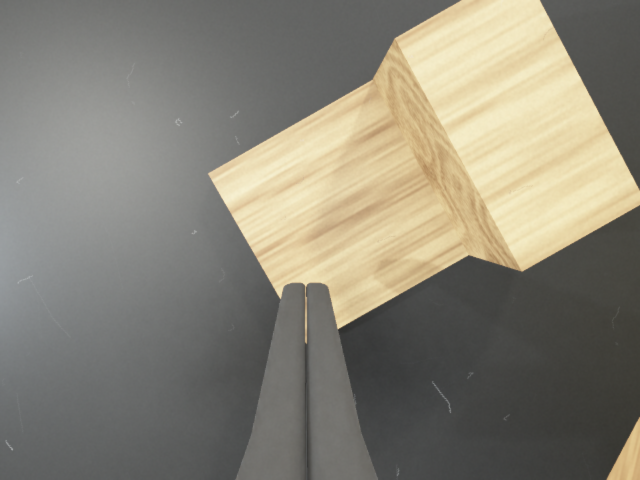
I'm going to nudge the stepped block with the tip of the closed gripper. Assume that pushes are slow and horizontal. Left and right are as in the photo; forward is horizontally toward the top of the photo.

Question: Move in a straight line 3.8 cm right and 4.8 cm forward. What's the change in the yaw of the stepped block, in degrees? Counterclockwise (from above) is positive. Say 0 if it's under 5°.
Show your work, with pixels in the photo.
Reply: The push goes from (305, 290) to (470, 83).
In the photo, it goes mostly up.
The center of mass is at (439, 159). Projected to the push's height, it's at (453, 155).
The push's line passes left of the center of mass.
Pushing up, left of the center of mass, turns it clockwise.
Answer: -16
